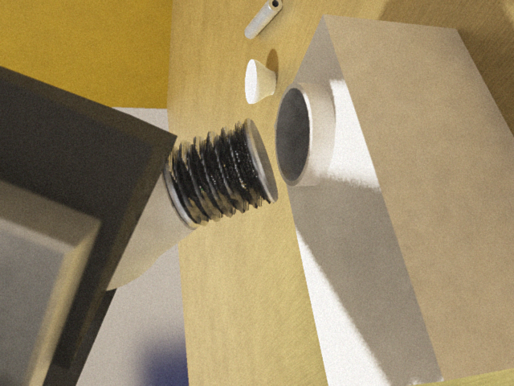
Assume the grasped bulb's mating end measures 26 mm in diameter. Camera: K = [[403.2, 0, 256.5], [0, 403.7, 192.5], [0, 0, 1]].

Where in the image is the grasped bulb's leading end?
(264, 159)

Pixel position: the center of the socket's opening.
(291, 135)

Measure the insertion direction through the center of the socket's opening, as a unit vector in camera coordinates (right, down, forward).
[0.96, -0.02, 0.28]

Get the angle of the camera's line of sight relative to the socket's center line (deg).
68.9°

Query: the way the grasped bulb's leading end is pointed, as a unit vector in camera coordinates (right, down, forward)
[0.94, -0.31, -0.16]

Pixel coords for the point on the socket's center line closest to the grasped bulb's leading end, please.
(262, 134)

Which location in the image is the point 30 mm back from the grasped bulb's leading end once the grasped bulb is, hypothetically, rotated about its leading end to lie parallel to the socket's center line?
(156, 159)

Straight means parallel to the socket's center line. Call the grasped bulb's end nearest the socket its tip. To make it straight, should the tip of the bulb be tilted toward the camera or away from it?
The tip should be tilted 23.7° away from the camera.

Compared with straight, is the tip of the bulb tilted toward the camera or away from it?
The tip is tilted 23.7° toward the camera.

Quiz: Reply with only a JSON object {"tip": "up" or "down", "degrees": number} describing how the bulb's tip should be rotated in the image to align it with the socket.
{"tip": "down", "degrees": 19.2}

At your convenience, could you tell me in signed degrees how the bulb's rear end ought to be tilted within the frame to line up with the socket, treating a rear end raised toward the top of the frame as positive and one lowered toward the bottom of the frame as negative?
+19.2°

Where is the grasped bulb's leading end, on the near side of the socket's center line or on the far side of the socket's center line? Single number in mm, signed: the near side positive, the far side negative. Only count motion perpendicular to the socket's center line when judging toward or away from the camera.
2.6

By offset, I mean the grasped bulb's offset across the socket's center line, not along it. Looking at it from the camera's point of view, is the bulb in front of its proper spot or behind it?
front
